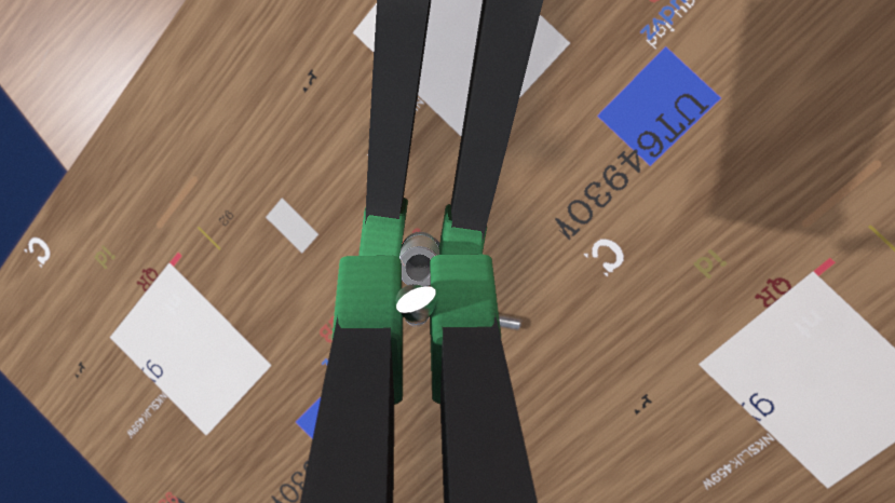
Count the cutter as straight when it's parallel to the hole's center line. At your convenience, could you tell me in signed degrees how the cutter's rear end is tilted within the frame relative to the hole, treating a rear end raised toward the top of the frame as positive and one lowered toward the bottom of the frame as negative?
+18°
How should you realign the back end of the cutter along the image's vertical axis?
Tilt it down
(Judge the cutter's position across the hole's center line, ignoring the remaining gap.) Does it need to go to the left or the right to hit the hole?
right
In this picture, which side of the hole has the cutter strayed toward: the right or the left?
It has strayed toward the left.
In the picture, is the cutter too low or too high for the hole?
It's too low in the picture.
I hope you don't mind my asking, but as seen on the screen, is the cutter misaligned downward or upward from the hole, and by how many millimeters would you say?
Downward, 10.4 mm
